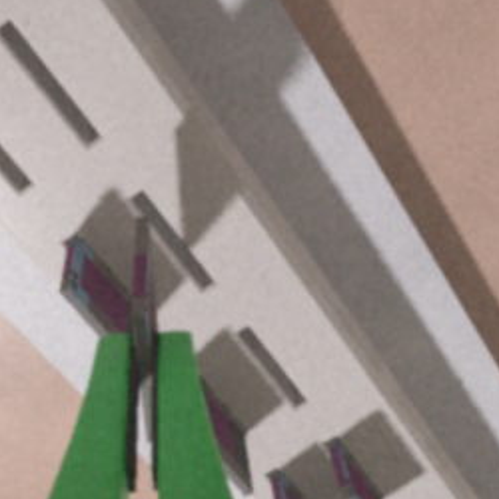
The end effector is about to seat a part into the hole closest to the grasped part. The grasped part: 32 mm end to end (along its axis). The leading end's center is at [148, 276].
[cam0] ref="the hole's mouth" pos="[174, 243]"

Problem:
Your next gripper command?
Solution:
Twist the part 31.1° counterclockwise, as seen from its back end. Shift the part 5.1 mm right and 1.6 mm away from the camera. Then guide it straight in.
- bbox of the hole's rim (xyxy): [129, 190, 215, 291]
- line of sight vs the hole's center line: 27.1°
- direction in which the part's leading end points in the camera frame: [-0.06, -0.54, 0.84]
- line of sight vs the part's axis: 29.2°
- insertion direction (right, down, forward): [-0.07, -0.54, 0.84]
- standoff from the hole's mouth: 16.0 mm
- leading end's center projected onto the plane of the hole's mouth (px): [148, 236]
